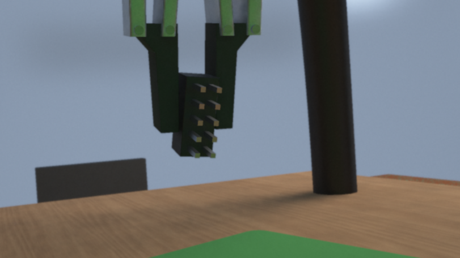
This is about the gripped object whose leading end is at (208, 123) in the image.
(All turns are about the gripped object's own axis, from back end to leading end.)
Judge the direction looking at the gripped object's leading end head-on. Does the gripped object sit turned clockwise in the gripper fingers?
yes
